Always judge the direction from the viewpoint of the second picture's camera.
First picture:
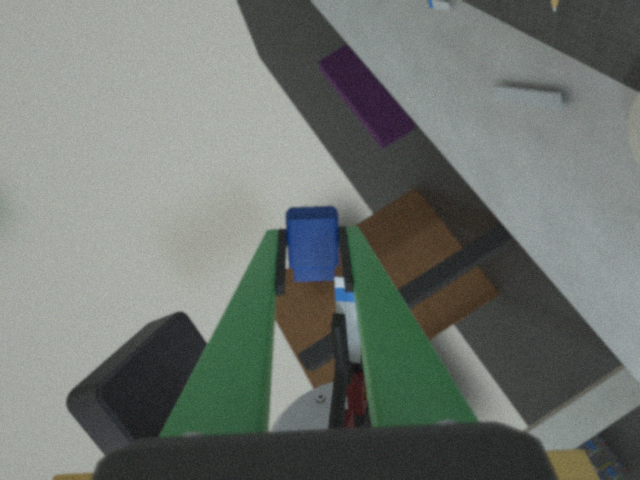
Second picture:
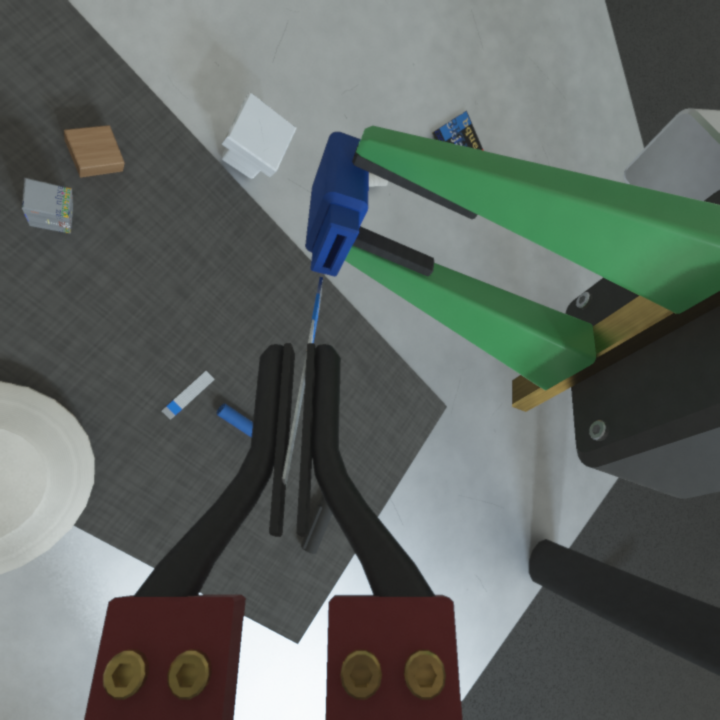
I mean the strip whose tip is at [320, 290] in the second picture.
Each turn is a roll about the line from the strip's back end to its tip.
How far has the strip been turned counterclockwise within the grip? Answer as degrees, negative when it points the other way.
-8
